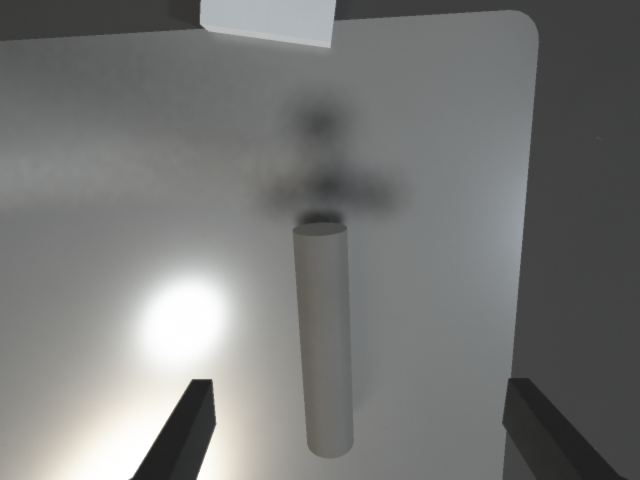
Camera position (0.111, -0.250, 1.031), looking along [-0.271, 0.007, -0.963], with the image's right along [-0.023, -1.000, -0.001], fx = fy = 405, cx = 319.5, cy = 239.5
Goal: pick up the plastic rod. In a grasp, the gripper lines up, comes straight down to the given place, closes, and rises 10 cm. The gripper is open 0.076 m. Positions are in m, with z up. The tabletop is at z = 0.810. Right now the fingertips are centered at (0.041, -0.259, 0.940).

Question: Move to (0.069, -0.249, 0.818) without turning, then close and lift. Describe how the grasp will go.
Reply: The fingers miss it, and close on air.

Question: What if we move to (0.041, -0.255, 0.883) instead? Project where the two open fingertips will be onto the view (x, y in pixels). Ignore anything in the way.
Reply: (241, 307) and (432, 307)

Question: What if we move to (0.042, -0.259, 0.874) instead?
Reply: (254, 297) and (435, 296)
